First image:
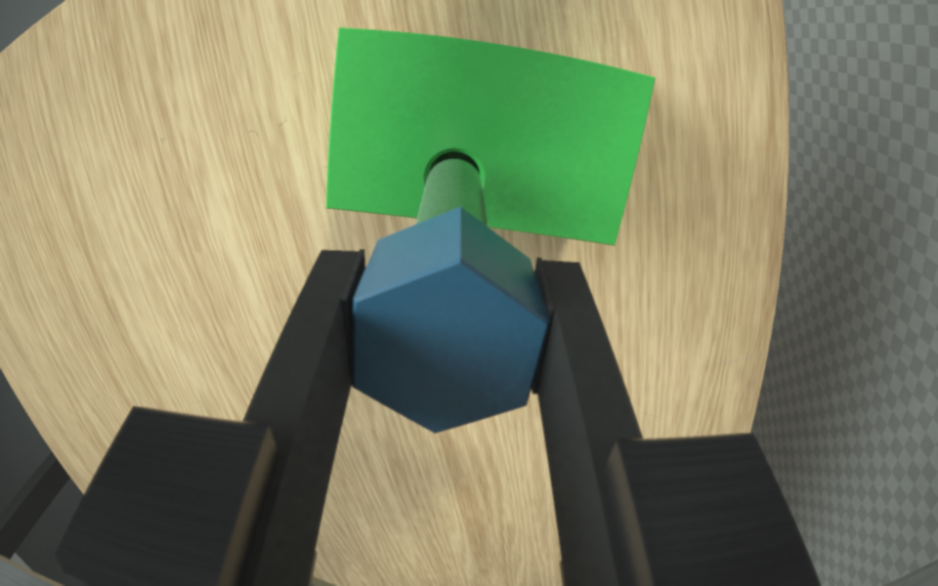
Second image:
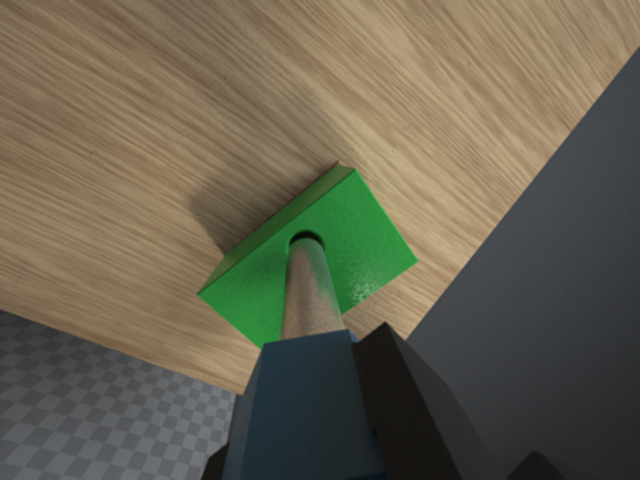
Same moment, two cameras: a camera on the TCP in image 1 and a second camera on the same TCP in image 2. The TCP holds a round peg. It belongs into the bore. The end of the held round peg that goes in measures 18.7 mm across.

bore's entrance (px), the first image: [454, 178]
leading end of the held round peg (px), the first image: [453, 185]
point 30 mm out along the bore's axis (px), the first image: [452, 203]
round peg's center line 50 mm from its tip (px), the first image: [451, 241]
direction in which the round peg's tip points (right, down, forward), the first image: [-0.02, -0.47, 0.88]
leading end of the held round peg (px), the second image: [305, 255]
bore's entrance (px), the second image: [305, 248]
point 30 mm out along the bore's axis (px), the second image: [307, 273]
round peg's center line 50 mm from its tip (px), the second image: [310, 317]
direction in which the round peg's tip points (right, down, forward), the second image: [-0.09, -0.33, 0.94]
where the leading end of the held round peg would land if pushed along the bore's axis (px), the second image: [305, 248]
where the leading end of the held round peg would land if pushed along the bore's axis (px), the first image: [454, 178]

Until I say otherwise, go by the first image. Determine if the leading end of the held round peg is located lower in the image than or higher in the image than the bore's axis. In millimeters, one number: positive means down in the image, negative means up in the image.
+0.1

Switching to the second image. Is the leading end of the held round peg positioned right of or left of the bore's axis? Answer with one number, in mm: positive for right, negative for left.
-0.1
